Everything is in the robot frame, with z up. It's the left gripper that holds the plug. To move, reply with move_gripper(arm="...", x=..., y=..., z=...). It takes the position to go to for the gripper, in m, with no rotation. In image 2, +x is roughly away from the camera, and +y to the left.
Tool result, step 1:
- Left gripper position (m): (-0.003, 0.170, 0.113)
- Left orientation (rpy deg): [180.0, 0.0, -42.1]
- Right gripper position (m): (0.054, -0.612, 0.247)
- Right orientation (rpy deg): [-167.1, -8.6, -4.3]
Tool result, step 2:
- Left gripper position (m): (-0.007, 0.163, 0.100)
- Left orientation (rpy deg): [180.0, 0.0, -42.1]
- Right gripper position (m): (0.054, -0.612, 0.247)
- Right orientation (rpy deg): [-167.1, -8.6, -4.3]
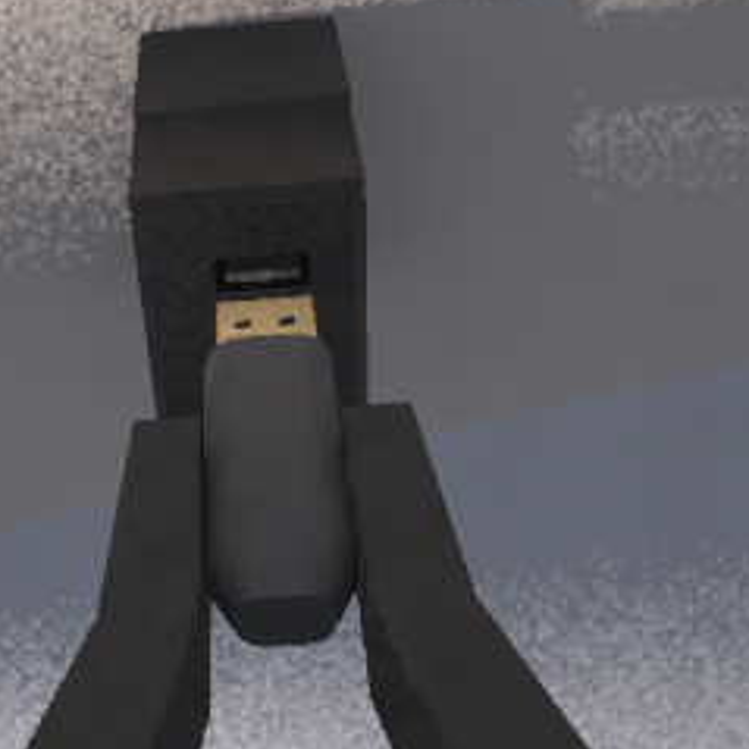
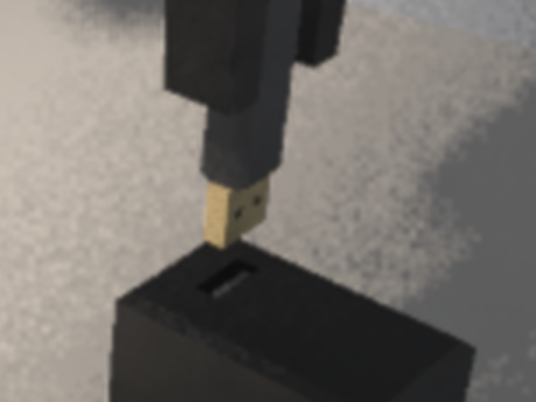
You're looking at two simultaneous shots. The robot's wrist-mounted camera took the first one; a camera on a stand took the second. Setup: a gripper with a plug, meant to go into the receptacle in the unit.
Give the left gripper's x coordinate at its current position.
-0.007 m
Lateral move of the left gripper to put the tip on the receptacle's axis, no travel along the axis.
move_gripper(arm="left", x=-0.007, y=0.163, z=0.100)
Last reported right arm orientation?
[-167.1, -8.6, -4.3]
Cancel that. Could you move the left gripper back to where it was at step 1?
move_gripper(arm="left", x=-0.003, y=0.170, z=0.113)
